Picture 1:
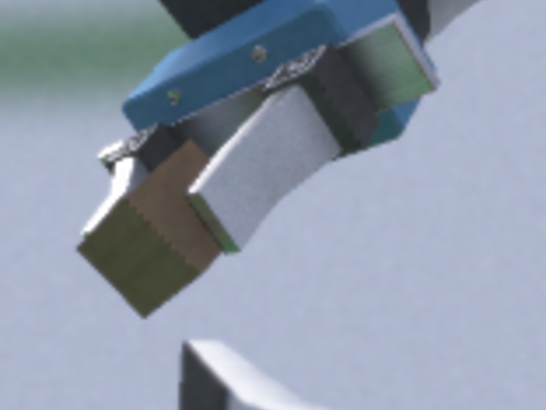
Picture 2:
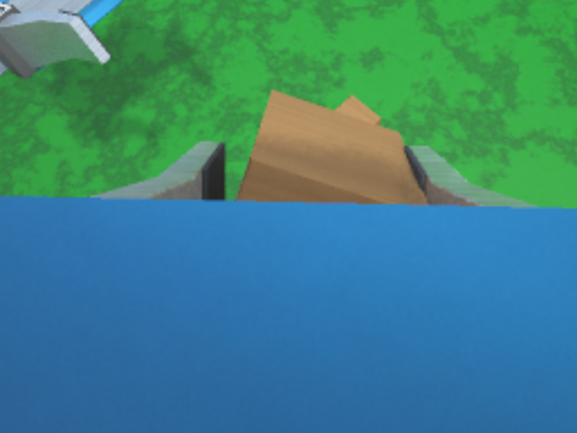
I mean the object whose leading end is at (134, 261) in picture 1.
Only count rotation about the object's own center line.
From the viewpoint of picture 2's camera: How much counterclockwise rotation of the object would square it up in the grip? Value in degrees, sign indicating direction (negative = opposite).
18
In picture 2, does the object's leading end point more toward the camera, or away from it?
Away
